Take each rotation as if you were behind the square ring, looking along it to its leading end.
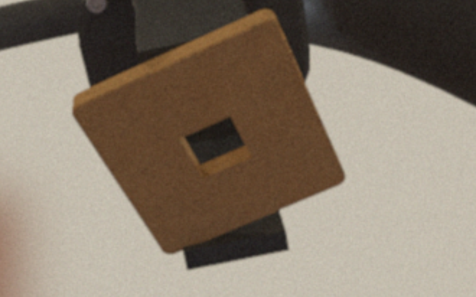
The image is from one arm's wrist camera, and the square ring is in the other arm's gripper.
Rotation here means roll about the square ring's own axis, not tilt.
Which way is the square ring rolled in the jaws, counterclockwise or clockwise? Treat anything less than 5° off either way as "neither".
Clockwise
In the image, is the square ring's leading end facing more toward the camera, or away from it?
Toward
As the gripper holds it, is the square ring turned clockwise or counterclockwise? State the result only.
Clockwise
